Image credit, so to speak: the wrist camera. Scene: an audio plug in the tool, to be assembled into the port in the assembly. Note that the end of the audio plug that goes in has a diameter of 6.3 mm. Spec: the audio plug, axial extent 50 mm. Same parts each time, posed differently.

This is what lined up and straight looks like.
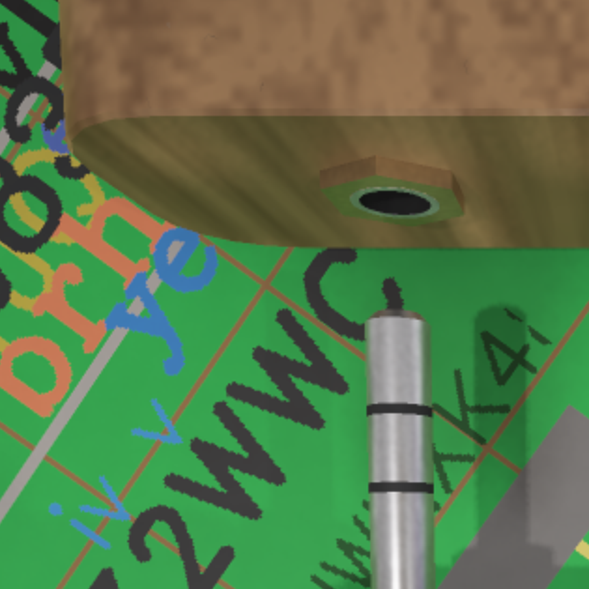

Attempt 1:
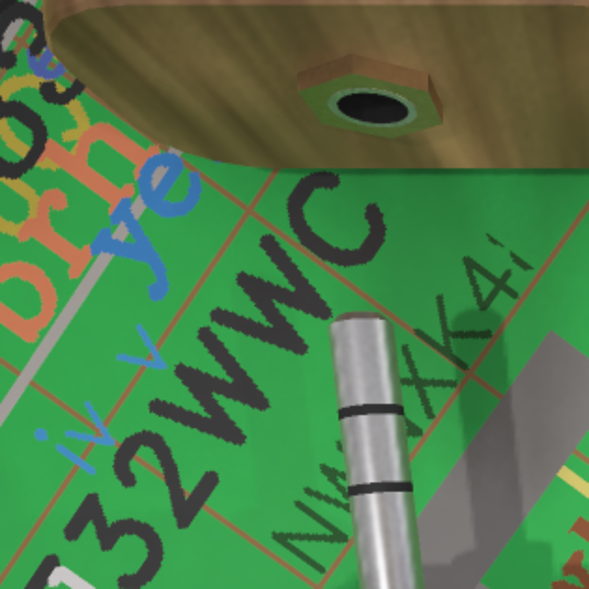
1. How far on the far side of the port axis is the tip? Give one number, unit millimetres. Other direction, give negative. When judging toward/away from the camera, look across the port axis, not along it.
-1.3

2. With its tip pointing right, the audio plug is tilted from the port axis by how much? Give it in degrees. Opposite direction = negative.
-5.4
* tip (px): (359, 316)
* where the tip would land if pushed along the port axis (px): (354, 100)
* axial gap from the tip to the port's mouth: 20.4 mm

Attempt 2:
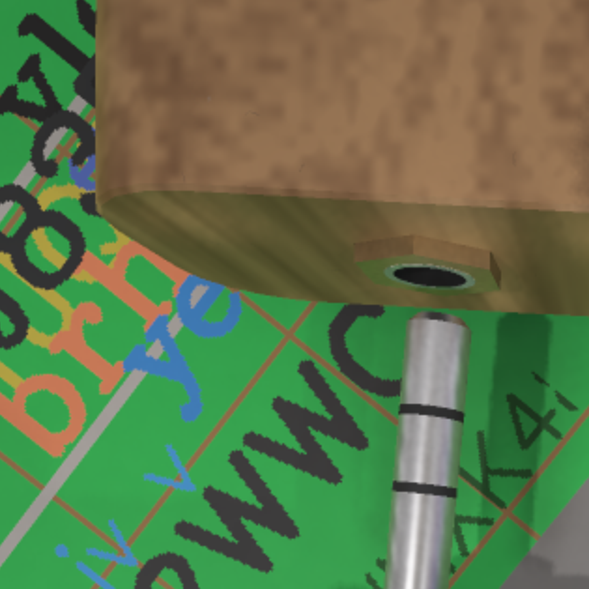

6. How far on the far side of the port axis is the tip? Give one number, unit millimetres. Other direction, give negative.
3.3

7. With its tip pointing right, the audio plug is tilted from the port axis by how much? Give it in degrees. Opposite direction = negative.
3.1
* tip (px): (440, 317)
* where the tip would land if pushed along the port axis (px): (441, 287)
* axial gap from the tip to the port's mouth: 2.9 mm
